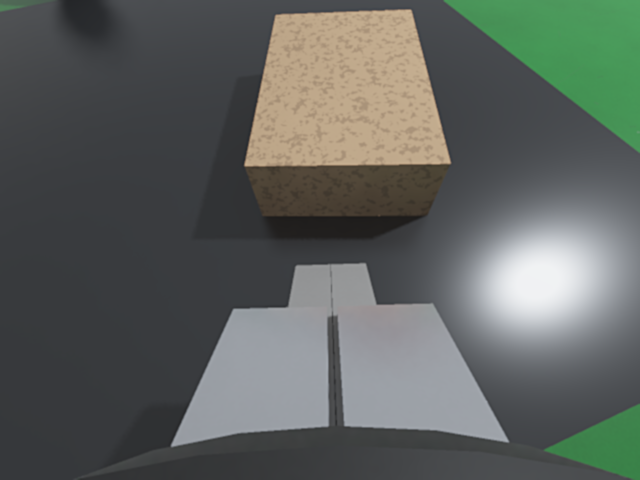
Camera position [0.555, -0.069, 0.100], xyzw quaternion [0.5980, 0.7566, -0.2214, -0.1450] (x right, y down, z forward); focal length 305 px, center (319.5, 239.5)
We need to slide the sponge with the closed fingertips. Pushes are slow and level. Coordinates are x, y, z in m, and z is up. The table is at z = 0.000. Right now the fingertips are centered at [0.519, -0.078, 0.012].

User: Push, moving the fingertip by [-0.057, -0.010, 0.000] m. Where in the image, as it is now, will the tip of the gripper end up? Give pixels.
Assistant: [339, 149]

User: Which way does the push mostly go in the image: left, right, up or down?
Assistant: up

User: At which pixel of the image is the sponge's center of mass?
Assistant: [343, 104]

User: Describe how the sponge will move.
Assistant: It slides along with almost no turn.
